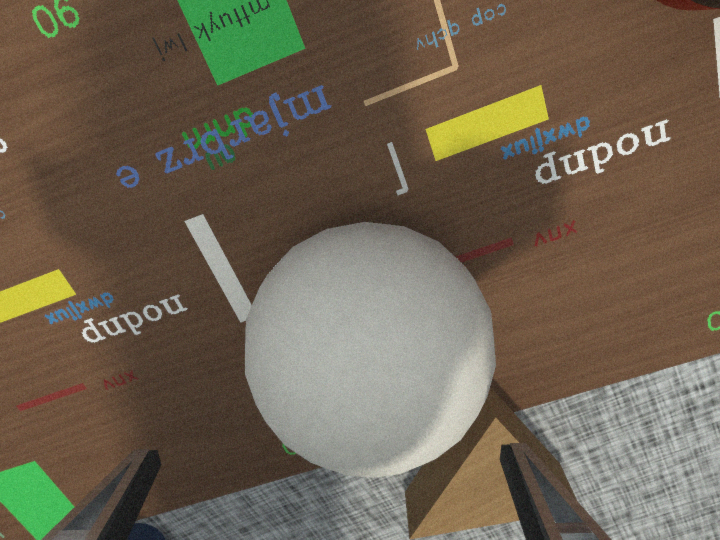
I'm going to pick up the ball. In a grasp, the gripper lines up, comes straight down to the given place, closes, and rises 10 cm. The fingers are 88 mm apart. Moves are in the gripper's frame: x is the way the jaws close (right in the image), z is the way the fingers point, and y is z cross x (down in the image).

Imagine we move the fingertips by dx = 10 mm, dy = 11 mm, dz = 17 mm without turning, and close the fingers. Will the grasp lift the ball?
No

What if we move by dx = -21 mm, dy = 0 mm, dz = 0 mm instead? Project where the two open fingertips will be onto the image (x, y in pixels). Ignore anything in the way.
(80, 457) and (419, 452)

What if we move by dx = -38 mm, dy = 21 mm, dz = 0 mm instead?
(39, 516) and (356, 511)

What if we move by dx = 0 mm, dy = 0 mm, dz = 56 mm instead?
(215, 339) and (461, 335)
